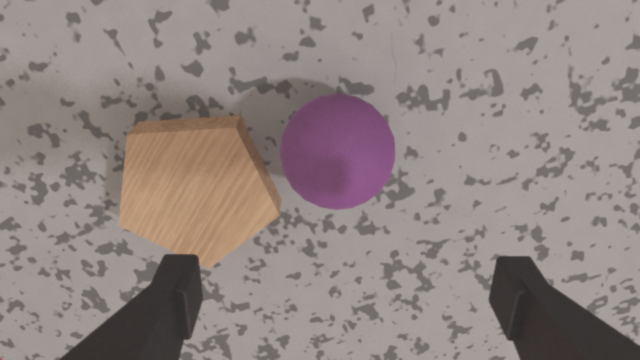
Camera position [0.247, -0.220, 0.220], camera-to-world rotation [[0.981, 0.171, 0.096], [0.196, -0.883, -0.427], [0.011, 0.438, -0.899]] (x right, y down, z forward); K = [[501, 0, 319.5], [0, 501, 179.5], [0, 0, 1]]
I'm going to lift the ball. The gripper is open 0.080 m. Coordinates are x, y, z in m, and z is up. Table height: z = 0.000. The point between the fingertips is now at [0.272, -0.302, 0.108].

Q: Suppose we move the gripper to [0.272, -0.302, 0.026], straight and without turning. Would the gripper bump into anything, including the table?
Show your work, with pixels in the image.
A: Path of the gripper's tip: [347, 278] to [335, 159]
Height above the table: 0.108 m to 0.026 m
Nothing is in the way.
Answer: No.
